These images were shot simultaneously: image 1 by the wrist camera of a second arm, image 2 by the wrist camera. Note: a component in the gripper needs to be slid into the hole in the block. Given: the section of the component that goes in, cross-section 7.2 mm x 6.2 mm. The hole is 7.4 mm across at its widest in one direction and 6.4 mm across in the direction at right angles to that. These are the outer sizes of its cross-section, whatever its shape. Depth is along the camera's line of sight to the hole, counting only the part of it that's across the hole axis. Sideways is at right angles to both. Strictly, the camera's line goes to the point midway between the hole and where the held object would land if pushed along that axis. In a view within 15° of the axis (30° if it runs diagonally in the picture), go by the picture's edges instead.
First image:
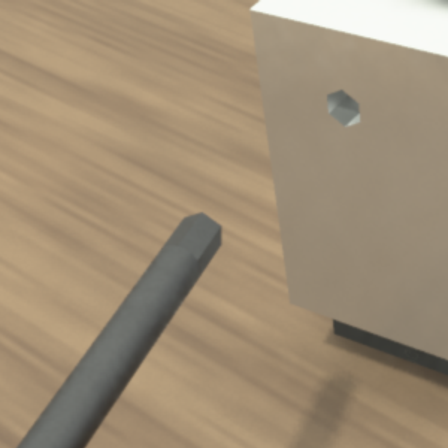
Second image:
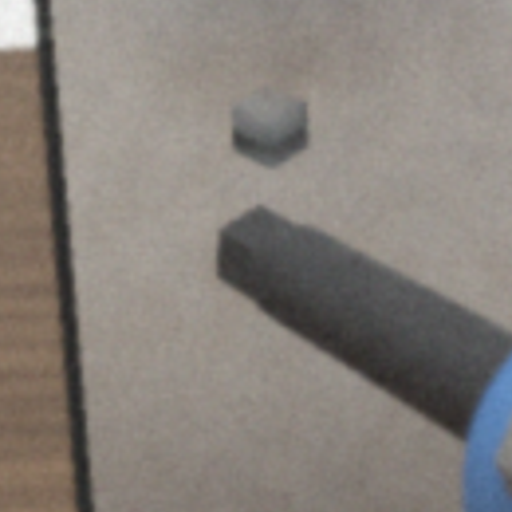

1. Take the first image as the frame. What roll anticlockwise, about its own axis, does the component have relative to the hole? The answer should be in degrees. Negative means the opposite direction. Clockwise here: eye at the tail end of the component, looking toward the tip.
-5
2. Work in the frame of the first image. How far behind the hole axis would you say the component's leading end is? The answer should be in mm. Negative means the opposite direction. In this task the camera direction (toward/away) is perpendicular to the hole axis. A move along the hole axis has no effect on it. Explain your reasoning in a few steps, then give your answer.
The first image: tip at (204, 229), hole at (343, 108)
The second image: tip at (256, 251), hole at (270, 127)
Let g be the gap along the axis, d the offset away from the first image's camera, and s the offset downward in the first image
s ≈ -1.1 mm
In the first image it looks 28.3 mm out along the axis: 0.72 g + 0.7 d = 28.3
In the second image it looks -2.2 mm across the axis (right is positive): -0.72 d + 0.7 s = -2.2
Solving: g = 37.4 mm, d = 2.0 mm
=> 2.0
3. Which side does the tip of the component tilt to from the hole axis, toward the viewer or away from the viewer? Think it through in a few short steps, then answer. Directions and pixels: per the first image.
If it were straight, the component would be seen about 54° from end-on
It's seen about 41° from end-on
Its tail end leans 54 - 41 = 13° toward the viewer, so its tip points away from the viewer
=> Away
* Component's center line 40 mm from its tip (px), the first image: (90, 392)
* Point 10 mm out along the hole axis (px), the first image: (311, 138)
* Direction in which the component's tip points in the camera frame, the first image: [0.32, -0.61, 0.72]
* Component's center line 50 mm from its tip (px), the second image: (482, 383)
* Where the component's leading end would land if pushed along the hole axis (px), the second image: (245, 137)
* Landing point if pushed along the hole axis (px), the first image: (333, 109)
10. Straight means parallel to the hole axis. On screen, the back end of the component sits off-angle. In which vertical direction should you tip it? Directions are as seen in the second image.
Down
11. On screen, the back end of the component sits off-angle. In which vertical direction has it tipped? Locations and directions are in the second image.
Up
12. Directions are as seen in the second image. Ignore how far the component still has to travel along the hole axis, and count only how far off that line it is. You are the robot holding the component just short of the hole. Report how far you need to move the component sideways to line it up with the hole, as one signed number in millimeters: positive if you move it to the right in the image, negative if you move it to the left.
+2.1 mm
